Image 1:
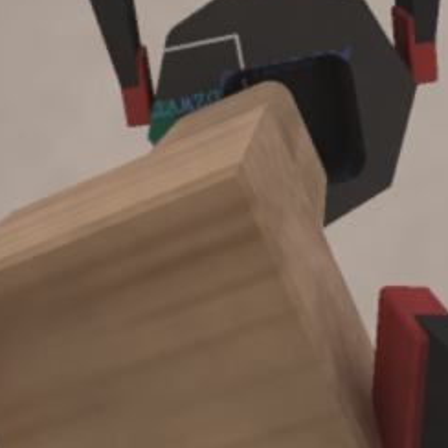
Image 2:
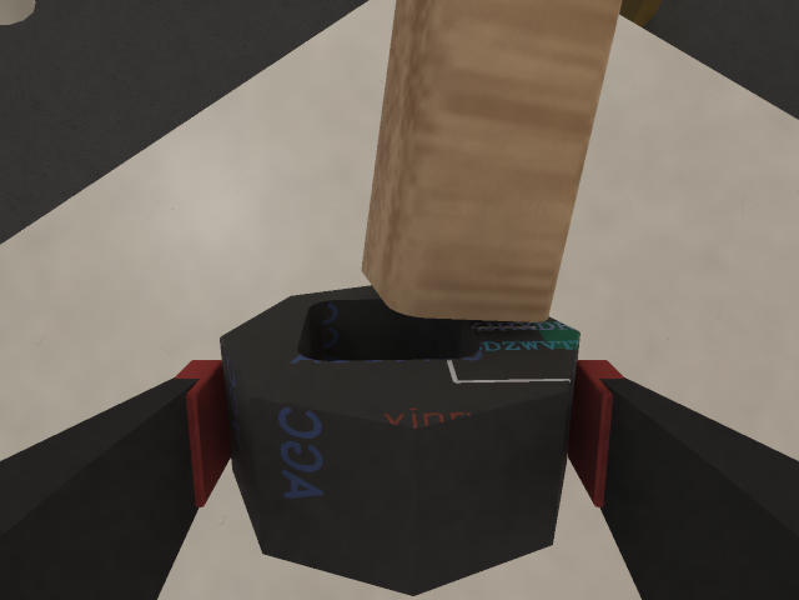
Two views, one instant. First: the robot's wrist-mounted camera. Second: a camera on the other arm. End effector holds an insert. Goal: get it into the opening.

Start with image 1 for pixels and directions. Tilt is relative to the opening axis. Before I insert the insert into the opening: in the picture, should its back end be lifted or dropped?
Lifted

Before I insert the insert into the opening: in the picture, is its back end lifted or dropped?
Dropped

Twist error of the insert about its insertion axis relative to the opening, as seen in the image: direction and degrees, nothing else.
counterclockwise 13°

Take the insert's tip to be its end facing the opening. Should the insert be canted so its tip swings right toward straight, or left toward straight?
Left

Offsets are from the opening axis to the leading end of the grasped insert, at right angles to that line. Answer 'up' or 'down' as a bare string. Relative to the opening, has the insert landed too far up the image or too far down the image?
down

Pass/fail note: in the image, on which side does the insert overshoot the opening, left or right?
Left

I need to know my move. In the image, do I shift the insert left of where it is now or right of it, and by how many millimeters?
Right of it, 11.3 mm

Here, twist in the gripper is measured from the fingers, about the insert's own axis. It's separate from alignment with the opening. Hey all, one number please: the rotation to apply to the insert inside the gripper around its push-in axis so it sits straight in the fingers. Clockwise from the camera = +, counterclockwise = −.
26°
